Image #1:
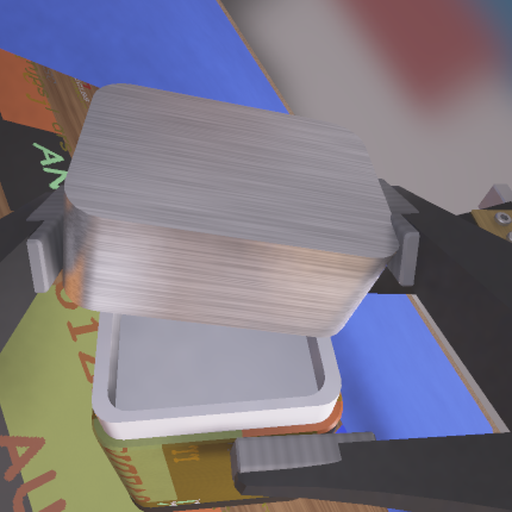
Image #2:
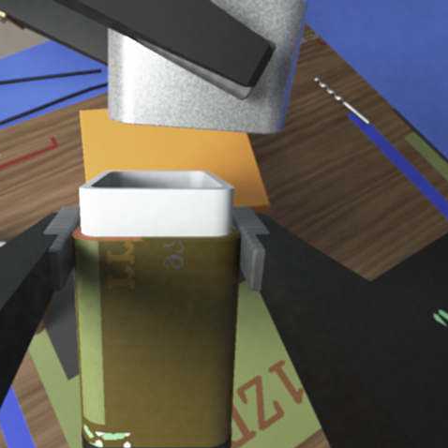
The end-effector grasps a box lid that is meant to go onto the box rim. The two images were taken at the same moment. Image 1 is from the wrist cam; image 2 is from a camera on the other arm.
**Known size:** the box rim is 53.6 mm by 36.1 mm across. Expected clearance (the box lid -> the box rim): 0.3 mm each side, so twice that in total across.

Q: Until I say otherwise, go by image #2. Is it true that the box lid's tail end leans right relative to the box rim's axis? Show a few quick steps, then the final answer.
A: Leading end at (194, 106)
10 mm back along its center line: (197, 67)
If it were straight, that would be at (194, 68)
The difference has a component of 2.5 px right
At about 3.76 px/mm, that's 2.5 / 3.76 = 0.7 mm
Its tail end leans asin(0.7 / 10) = 4° that way, so its leading end points left
Final answer: yes

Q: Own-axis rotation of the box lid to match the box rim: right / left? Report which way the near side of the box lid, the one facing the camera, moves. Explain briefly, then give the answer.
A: Across its leading end, its midline runs from (123, 101) to (266, 112)
Matched to the box rim, that would run from (122, 102) to (264, 111)
So it's rolled about 4° left
Final answer: right

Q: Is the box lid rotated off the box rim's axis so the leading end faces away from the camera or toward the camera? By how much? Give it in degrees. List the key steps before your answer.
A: Leading end at (194, 106)
10 mm back along its center line: (197, 67)
If it were straight, that would be at (194, 68)
The difference has a component of 1.6 px toward the camera
At about 0.7 px/mm, that's 1.6 / 0.7 = 2.3 mm
Its tail end leans asin(2.3 / 10) = 13° that way, so its leading end points away from the camera
Final answer: 13° away

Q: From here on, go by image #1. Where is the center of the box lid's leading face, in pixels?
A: (210, 247)

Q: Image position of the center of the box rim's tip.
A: (213, 334)

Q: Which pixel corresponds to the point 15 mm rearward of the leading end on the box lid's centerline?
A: (226, 197)

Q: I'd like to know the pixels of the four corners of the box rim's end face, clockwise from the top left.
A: (103, 278), (311, 263), (347, 403), (89, 425)

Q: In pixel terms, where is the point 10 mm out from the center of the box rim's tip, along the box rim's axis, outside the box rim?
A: (212, 312)

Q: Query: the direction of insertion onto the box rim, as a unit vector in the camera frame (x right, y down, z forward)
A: [0.02, 0.68, 0.73]

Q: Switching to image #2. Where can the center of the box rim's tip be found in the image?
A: (156, 177)

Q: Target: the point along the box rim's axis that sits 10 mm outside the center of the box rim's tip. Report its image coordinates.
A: (156, 142)

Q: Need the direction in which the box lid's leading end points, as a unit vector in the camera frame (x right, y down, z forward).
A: [-0.06, 0.89, 0.46]

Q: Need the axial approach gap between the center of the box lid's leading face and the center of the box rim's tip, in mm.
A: 19.5

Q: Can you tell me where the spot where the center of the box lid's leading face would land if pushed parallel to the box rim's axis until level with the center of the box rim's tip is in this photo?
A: (192, 178)

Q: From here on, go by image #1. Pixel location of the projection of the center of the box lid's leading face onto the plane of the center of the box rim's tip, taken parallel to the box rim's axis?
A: (212, 296)
